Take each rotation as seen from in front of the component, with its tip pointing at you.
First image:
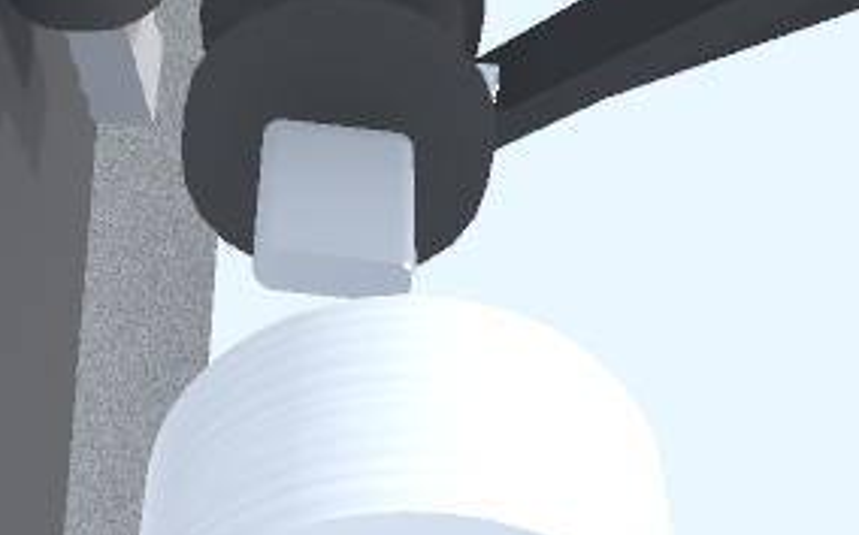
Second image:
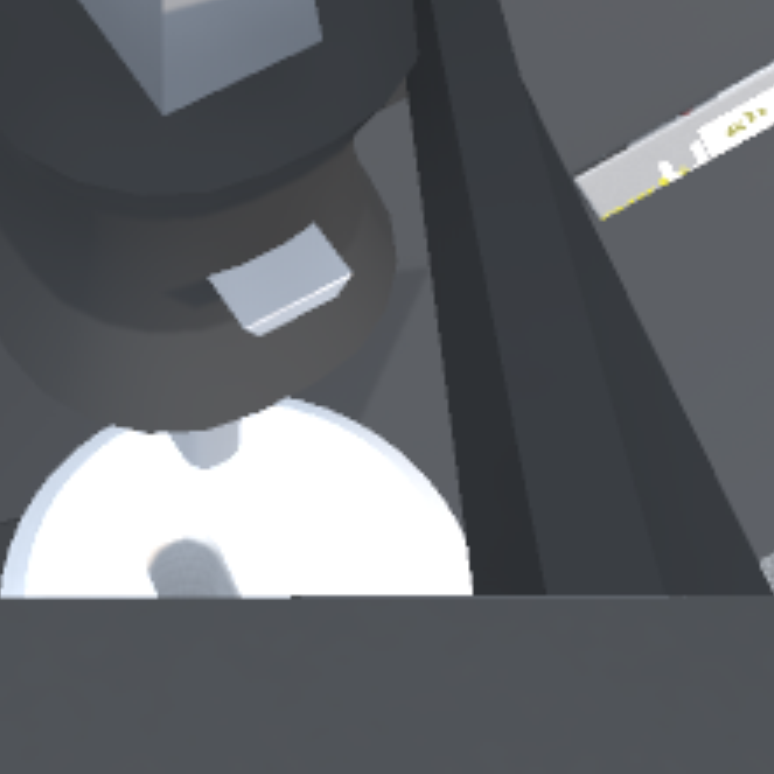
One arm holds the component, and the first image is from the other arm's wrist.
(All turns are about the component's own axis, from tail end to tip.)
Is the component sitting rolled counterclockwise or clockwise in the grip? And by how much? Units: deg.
clockwise, 30 degrees
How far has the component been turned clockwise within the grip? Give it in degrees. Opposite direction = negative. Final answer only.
30
